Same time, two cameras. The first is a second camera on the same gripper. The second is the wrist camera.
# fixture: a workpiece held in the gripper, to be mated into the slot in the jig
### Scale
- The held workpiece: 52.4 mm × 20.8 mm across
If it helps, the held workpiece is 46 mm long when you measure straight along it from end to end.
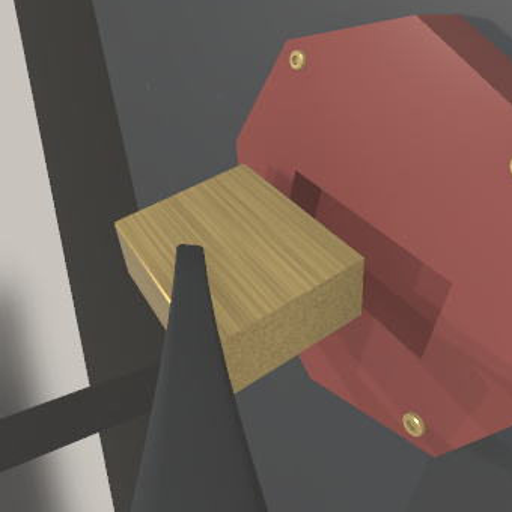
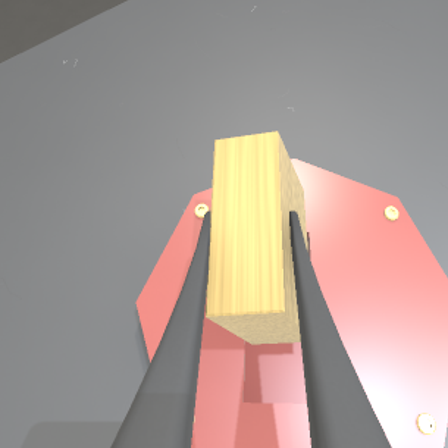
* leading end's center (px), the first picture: x=298, y=231
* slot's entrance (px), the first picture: x=351, y=254
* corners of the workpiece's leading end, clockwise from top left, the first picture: x=245, y=164, x=364, y=257, x=361, y=311, x=250, y=211
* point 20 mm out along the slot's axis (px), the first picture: x=295, y=272
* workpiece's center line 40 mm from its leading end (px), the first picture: x=179, y=293
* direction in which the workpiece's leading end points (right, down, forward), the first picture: [0.87, -0.37, 0.33]
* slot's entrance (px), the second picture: x=279, y=309
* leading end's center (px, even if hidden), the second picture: x=280, y=261
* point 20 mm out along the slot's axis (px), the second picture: x=282, y=295
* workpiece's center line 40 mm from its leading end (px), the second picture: x=250, y=221
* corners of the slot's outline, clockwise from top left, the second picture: x=246, y=231, x=309, y=232, x=319, y=404, x=243, y=402
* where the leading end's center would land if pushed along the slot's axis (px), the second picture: x=279, y=267
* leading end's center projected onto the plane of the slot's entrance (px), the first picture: x=317, y=225
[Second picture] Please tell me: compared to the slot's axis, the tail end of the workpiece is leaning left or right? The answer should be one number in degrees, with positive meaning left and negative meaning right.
15
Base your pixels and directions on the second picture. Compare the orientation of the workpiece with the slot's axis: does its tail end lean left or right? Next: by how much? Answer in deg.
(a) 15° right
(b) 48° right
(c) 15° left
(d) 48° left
c
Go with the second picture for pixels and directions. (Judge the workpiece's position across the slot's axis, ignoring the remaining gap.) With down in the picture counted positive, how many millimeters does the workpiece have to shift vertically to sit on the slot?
14 mm
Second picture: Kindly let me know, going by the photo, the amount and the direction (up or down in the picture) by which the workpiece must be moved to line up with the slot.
Down, 14 mm
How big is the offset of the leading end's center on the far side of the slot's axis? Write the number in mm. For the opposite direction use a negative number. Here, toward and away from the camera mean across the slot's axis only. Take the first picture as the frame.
10
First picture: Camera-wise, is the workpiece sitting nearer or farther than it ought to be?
farther
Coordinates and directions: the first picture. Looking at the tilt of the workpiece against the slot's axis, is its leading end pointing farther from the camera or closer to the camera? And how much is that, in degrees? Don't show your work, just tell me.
closer, 11°
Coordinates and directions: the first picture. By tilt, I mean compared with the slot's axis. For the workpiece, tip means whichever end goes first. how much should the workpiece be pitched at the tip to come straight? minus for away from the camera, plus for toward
-11°
